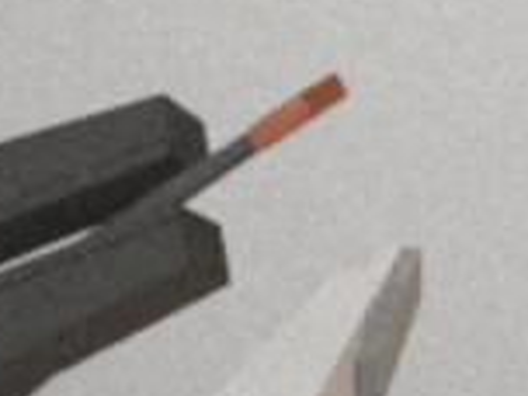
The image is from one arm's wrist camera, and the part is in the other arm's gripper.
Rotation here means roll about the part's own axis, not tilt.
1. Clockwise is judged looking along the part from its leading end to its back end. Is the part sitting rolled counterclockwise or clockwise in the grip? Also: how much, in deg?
23° counterclockwise

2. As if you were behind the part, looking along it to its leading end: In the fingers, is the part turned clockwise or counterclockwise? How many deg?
23° clockwise
